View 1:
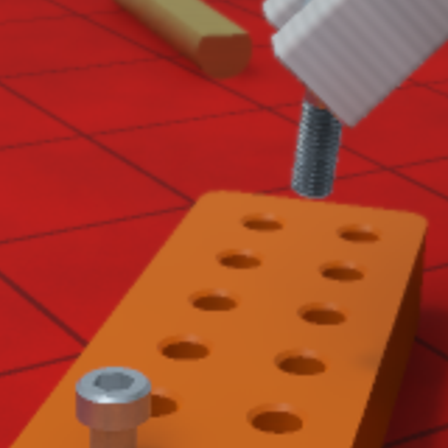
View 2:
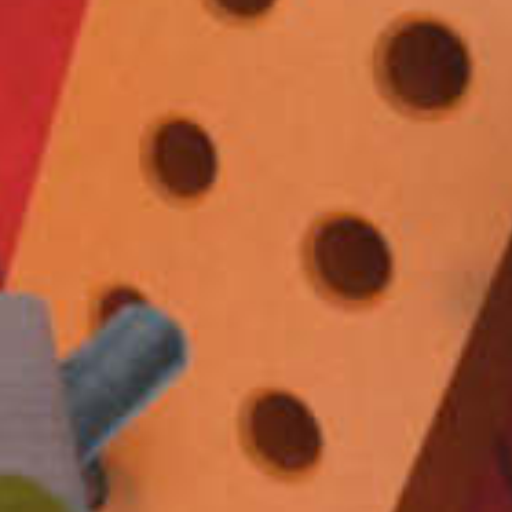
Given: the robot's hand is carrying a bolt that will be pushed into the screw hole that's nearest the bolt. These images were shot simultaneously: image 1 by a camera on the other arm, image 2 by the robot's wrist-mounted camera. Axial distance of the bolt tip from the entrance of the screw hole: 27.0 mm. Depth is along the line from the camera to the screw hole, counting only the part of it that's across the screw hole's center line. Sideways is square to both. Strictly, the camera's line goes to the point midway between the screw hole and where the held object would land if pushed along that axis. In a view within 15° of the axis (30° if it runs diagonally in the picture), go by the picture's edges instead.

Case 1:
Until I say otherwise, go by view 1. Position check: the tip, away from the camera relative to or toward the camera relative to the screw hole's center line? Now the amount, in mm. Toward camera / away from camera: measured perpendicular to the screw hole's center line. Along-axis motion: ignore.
away, 0.7 mm

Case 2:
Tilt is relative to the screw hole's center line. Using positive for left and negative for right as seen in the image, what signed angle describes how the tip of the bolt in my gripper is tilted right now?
4.6°

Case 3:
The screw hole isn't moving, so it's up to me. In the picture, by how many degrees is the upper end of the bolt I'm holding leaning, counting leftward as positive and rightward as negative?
-4.6°

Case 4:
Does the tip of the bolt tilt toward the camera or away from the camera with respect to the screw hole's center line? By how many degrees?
away, 12.2°

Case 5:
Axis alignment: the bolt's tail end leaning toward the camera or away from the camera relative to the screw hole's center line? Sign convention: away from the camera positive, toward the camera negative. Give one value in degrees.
-12.2

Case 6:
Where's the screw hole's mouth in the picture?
(302, 361)

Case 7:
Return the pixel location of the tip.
(311, 188)

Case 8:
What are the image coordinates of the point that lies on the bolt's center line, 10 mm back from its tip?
(320, 128)

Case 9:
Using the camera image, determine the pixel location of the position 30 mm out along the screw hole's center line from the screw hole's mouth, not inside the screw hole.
(313, 170)

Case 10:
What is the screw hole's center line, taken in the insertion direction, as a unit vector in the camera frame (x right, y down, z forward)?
[-0.08, 0.94, 0.34]

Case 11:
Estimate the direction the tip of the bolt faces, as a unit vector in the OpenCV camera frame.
[-0.17, 0.84, 0.52]

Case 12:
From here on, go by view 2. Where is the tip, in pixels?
(153, 339)

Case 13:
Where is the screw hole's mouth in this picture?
(347, 260)

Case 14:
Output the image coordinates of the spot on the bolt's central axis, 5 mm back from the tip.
(112, 376)

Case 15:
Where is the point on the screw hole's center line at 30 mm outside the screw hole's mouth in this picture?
(127, 362)

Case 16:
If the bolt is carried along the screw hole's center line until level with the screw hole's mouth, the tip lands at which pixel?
(347, 252)

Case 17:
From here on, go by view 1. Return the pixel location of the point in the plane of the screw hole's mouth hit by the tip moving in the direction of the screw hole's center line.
(301, 359)
